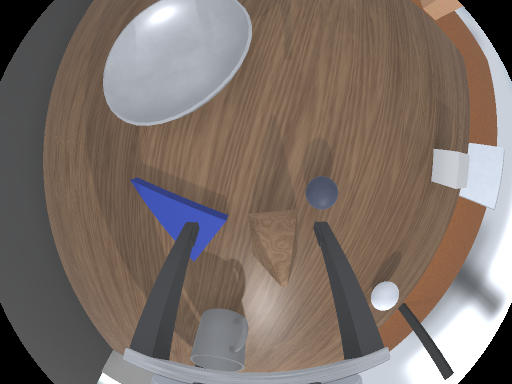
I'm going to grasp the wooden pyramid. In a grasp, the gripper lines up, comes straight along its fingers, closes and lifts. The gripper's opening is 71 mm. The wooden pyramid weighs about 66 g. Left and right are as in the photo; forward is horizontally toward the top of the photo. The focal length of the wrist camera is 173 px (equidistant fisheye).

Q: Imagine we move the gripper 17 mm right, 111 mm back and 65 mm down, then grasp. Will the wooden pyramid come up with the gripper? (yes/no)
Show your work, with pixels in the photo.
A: Open fingertips: (240, 283) and (298, 281)
Their height above the table: 32 mm
Way in: clear.
Between the pads: nothing. They close 38 mm to the side of it.
Answer: no

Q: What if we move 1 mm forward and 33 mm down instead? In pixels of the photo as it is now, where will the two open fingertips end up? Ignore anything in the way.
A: (211, 206) and (301, 206)

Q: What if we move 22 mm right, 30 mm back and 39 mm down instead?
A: (241, 237) and (320, 235)

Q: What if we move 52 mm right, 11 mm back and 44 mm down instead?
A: (276, 215) and (349, 212)

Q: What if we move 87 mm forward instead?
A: (194, 80) and (318, 80)
